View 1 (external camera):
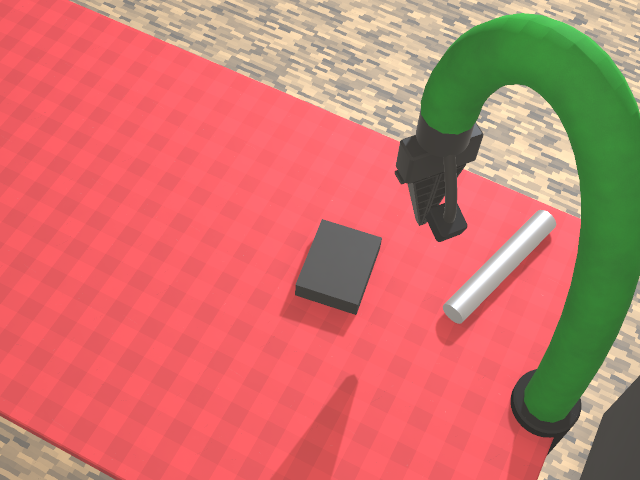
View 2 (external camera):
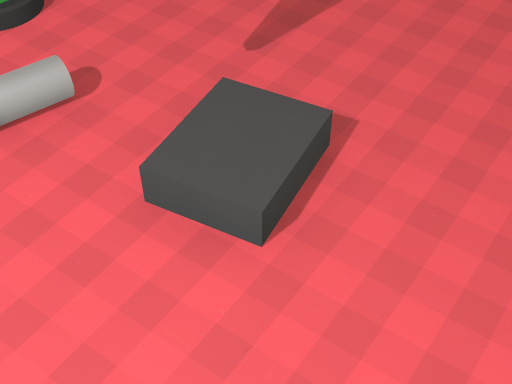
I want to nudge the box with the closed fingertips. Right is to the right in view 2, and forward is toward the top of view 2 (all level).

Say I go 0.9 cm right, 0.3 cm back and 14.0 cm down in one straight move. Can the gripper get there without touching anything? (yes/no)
yes
